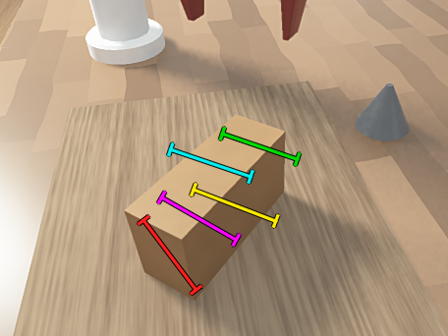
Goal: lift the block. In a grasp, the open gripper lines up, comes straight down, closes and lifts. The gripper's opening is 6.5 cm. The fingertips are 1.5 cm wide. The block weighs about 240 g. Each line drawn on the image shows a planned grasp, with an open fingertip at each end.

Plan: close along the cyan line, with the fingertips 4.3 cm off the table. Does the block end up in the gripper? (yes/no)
no
